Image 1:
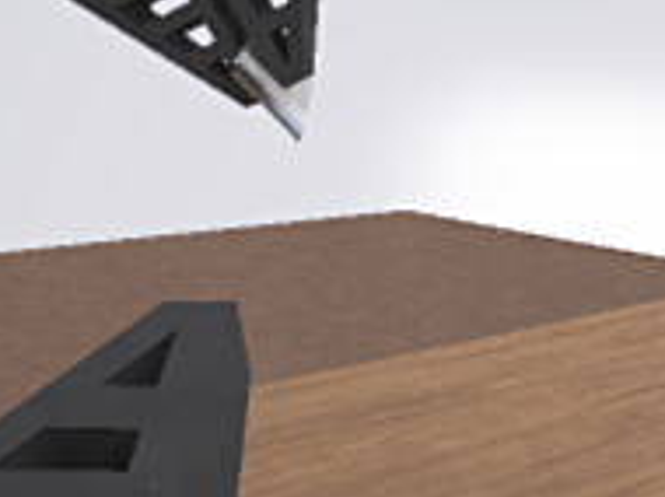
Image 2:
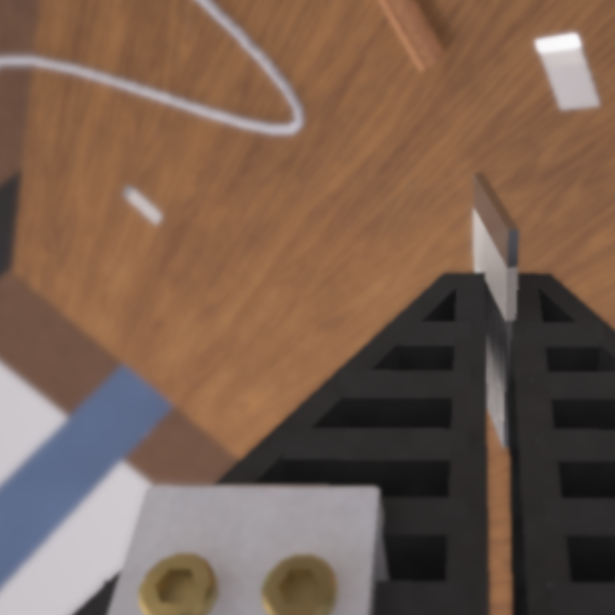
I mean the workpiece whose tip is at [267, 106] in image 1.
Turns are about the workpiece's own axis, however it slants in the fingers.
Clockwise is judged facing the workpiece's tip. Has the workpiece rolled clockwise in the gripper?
no
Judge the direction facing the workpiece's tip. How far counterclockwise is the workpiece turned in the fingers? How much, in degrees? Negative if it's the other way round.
12.3
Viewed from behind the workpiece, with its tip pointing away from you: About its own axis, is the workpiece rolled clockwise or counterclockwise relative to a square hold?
clockwise
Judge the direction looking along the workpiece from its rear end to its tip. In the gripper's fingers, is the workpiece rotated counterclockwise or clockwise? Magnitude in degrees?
12.3° clockwise
